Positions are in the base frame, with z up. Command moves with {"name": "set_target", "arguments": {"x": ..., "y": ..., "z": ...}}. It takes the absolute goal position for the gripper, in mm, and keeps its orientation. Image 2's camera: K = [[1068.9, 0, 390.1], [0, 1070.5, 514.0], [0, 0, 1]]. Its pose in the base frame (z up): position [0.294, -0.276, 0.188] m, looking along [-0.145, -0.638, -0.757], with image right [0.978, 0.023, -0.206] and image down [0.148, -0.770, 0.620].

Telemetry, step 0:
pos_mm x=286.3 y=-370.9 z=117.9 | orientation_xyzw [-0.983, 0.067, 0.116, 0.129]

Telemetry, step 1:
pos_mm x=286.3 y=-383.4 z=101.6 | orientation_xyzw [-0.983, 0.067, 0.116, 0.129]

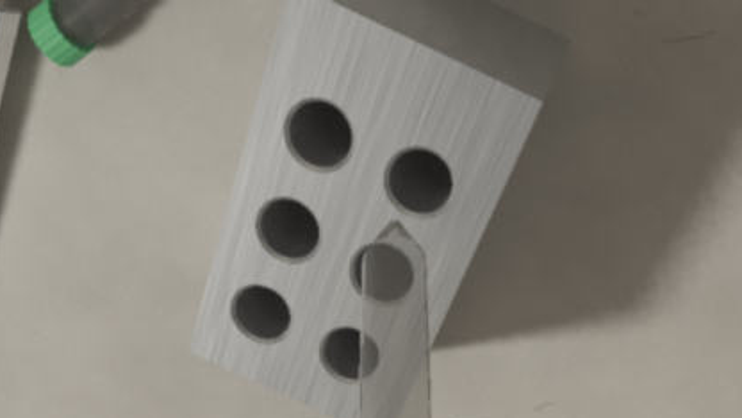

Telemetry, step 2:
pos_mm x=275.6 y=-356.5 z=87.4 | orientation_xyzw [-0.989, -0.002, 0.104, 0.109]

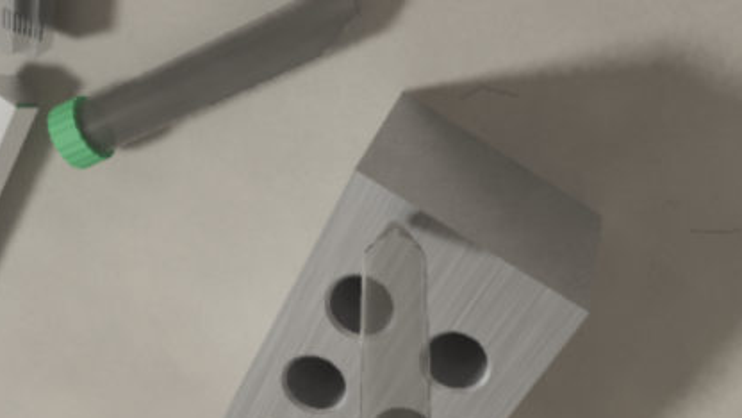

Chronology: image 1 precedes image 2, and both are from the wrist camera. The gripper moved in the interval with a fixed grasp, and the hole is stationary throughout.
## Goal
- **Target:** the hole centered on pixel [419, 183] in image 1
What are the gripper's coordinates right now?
x=275.6 y=-356.5 z=87.4

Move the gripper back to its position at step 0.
{"name": "set_target", "arguments": {"x": 286.3, "y": -370.9, "z": 117.9}}
